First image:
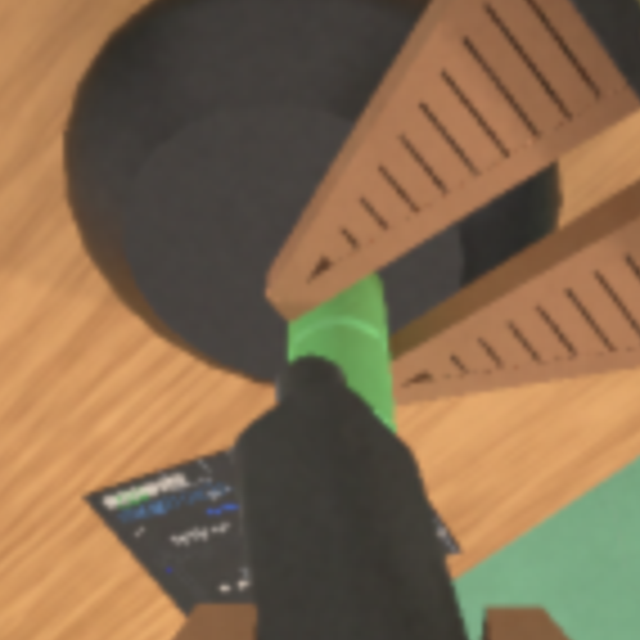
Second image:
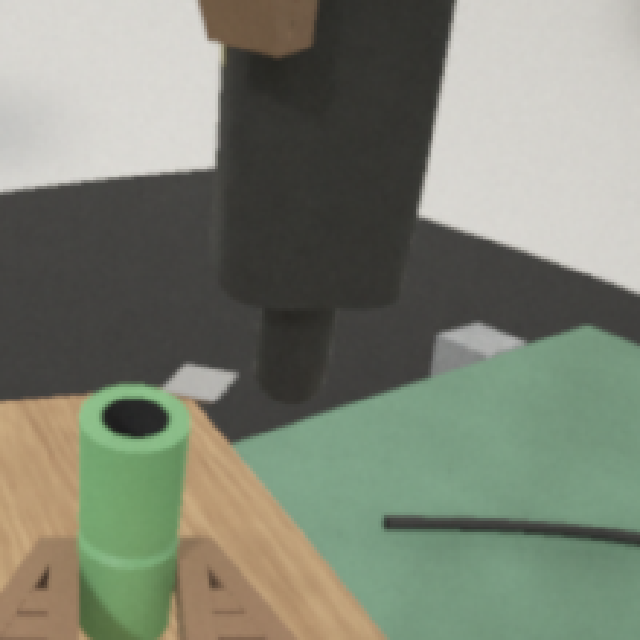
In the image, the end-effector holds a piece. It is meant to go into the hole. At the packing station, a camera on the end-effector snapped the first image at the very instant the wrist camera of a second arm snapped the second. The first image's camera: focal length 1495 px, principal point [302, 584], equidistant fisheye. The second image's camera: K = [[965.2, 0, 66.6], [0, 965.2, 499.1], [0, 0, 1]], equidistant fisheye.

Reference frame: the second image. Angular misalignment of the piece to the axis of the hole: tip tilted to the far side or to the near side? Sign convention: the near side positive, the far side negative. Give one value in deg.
-6
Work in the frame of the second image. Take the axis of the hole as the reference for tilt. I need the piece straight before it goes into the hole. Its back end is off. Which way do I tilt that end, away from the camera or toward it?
Away from the camera.
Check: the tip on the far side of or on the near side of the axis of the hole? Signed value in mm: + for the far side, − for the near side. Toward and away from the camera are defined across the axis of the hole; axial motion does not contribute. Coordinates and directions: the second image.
-3.2
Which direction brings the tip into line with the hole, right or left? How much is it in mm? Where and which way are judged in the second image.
Left, 13.6 mm
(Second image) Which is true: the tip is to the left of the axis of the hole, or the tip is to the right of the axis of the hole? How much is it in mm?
Right, 13.6 mm
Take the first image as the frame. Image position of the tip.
[309, 378]
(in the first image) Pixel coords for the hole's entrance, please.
[342, 445]
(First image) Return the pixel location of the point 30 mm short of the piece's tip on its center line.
[355, 598]
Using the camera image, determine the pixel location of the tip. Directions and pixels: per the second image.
[287, 384]
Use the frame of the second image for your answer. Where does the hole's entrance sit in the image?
[135, 417]
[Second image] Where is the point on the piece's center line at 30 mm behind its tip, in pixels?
[329, 63]
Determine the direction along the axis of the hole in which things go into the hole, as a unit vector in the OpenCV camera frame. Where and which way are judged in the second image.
[0.00, 0.75, 0.67]
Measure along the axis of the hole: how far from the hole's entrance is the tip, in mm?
7.9 mm
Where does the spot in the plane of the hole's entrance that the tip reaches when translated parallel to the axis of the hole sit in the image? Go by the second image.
[275, 454]
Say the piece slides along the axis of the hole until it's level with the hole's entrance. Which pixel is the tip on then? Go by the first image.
[308, 330]
